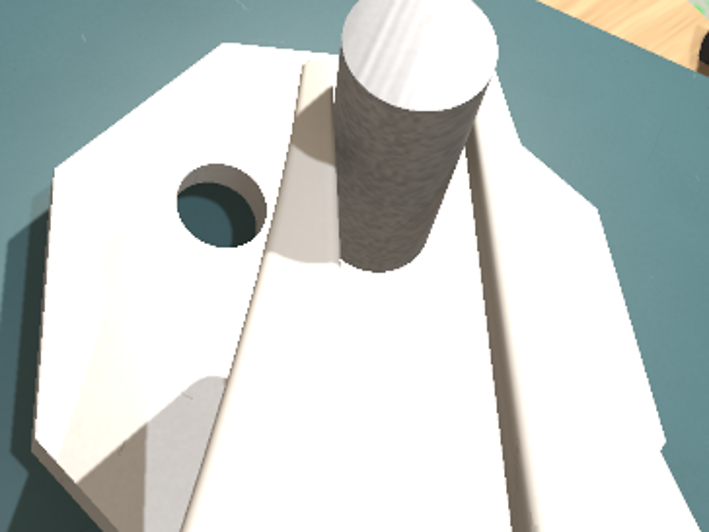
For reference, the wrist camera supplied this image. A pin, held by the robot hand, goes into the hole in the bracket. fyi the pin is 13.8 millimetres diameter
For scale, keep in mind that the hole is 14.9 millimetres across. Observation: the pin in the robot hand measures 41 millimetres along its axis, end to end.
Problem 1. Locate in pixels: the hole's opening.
(222, 204)

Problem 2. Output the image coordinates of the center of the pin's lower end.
(374, 219)

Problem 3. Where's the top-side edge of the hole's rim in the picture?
(223, 163)

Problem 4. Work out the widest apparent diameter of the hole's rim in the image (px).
94

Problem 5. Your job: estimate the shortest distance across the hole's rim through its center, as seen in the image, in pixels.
82

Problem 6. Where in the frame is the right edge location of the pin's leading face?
(429, 220)

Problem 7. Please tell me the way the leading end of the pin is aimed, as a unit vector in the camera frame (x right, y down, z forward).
[0.00, 0.54, 0.84]

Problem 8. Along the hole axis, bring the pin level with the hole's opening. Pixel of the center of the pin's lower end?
(296, 316)

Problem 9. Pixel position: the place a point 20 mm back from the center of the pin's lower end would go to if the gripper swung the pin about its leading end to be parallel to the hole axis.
(440, 137)

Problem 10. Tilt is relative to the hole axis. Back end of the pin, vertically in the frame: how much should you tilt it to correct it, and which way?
5°, up

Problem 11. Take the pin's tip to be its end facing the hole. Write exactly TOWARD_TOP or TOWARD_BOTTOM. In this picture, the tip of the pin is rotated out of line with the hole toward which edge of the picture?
TOWARD_TOP

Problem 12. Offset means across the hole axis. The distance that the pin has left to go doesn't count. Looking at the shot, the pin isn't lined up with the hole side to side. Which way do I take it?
Left

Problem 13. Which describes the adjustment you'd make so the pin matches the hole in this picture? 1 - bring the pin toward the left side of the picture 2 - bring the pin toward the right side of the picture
1

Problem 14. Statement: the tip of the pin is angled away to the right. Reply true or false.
true

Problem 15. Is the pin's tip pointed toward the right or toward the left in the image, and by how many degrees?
Toward the right, 15°

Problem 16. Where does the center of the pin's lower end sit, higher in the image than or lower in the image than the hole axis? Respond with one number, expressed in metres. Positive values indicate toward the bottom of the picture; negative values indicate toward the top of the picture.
0.017

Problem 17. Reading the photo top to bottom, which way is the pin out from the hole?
Toward the bottom
